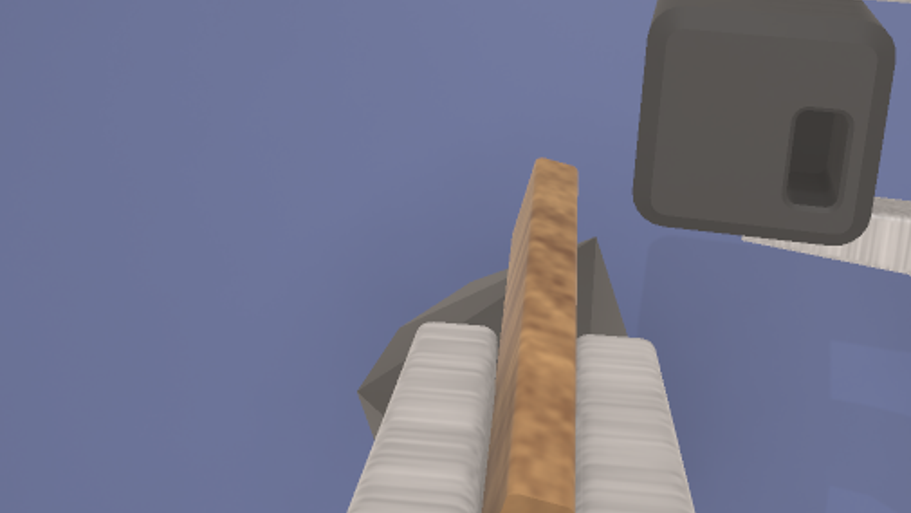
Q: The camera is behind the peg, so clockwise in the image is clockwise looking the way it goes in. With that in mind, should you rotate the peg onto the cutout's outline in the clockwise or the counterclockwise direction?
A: Rotate it in the counterclockwise direction.
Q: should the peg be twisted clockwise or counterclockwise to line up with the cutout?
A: counterclockwise
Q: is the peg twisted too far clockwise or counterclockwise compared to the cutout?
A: clockwise
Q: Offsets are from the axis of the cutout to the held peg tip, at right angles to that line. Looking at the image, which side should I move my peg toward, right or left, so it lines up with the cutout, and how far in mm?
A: Right, 30.9 mm
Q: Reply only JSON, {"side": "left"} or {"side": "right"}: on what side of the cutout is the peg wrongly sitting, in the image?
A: {"side": "left"}
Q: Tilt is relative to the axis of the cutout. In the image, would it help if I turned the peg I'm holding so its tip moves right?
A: Yes
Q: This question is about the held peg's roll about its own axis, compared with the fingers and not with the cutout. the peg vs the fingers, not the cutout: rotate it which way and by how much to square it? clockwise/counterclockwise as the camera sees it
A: counterclockwise, 12.7°
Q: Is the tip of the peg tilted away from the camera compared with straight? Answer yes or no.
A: no
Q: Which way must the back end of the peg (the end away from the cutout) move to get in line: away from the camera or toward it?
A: Toward it
